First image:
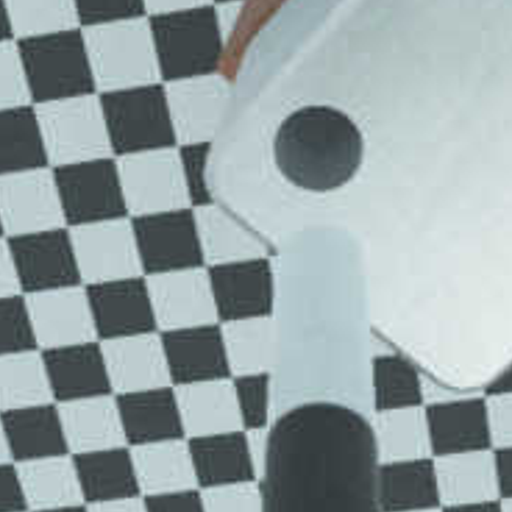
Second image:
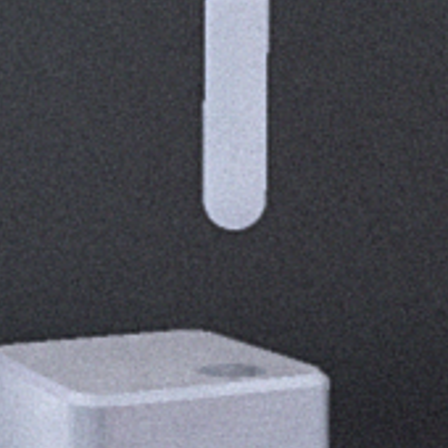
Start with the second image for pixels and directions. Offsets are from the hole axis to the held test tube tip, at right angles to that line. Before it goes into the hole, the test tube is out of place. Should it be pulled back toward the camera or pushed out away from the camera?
Pulled back
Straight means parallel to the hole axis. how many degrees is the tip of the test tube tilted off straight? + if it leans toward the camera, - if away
+7°
